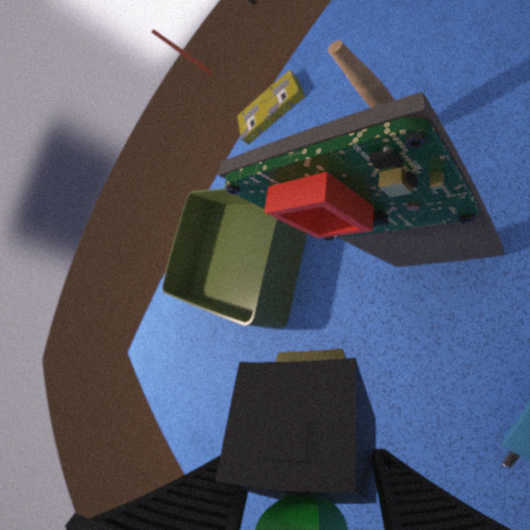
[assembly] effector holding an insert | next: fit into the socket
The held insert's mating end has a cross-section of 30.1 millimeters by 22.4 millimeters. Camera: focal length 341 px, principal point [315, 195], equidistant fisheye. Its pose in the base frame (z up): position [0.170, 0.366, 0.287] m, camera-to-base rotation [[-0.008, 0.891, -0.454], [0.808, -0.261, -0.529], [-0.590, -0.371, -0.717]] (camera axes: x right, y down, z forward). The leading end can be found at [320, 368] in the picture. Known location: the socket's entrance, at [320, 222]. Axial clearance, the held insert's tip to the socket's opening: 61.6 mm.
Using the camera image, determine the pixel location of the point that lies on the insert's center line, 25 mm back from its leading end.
[316, 433]

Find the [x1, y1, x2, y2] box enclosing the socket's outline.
[277, 206, 360, 235]

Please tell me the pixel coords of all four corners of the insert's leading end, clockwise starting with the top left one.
[279, 352], [342, 348], [355, 381], [302, 384]

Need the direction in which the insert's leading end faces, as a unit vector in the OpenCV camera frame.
[0.06, -0.58, 0.81]

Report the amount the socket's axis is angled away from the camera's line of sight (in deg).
71

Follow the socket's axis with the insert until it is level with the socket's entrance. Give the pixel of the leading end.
[333, 209]

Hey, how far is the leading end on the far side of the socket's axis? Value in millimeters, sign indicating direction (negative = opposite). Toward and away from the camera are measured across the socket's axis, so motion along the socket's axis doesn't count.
-16.9

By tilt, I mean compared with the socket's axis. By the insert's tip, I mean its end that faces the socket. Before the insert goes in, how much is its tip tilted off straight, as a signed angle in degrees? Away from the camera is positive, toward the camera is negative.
+31°

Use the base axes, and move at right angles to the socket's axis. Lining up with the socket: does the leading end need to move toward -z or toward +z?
-z

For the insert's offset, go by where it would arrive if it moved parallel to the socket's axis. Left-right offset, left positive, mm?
-4.9 mm

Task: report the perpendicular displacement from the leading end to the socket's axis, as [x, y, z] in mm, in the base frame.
[-1.4, -13.8, -10.7]

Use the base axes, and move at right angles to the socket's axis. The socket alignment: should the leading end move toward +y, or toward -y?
-y

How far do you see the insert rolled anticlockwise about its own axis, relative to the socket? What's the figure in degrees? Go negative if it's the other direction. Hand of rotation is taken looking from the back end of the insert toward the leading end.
-20

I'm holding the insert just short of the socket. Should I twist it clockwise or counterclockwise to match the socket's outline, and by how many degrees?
Counterclockwise, 20 degrees.

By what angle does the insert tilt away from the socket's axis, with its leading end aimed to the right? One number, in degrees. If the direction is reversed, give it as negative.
-1

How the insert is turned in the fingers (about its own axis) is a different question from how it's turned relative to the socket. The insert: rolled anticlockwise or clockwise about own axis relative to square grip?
anticlockwise

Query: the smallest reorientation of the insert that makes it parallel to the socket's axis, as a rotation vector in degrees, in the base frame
[2, 24, -19]

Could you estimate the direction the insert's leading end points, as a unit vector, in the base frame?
[-0.89, -0.23, -0.40]

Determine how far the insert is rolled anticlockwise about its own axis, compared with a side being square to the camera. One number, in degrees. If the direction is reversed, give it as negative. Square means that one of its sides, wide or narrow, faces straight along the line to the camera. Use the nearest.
14
